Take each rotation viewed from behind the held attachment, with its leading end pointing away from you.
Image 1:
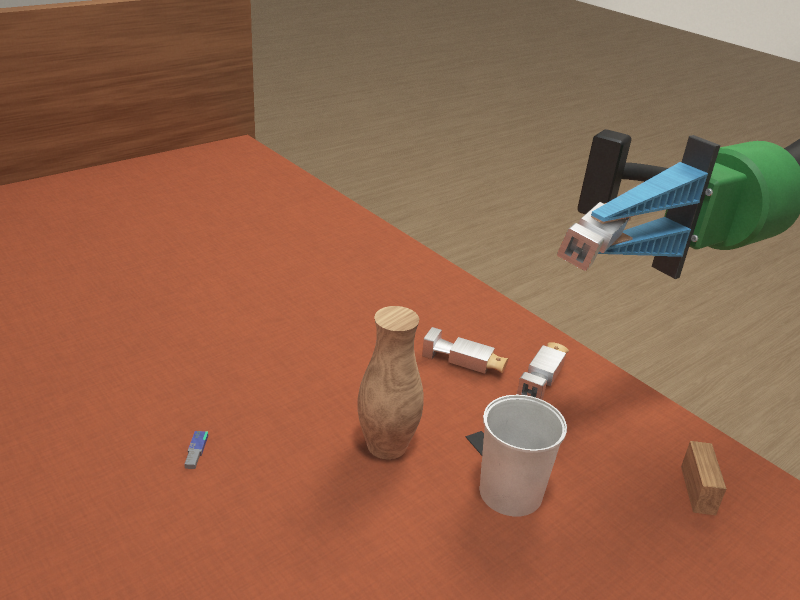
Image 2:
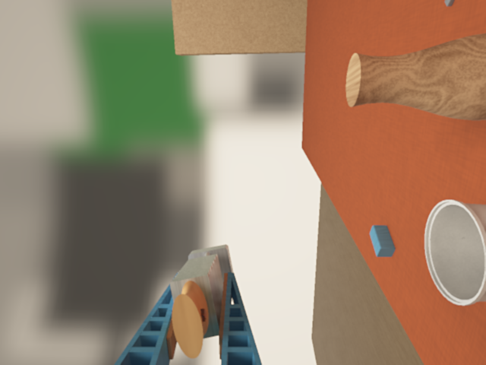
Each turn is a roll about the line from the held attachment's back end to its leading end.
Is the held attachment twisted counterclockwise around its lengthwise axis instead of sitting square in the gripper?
Yes

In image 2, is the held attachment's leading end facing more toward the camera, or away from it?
Away

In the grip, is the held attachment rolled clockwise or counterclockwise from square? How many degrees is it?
11 deg counterclockwise
